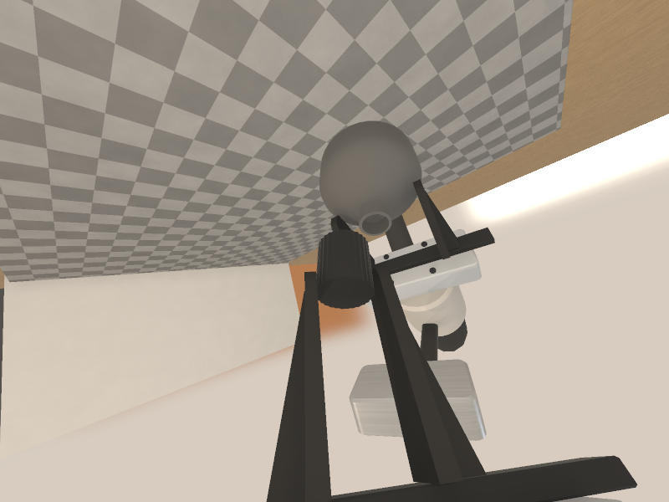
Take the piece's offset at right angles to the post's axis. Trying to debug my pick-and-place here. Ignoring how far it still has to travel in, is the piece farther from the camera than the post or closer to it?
Closer

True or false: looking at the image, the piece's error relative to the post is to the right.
False

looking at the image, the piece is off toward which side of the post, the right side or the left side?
the left side
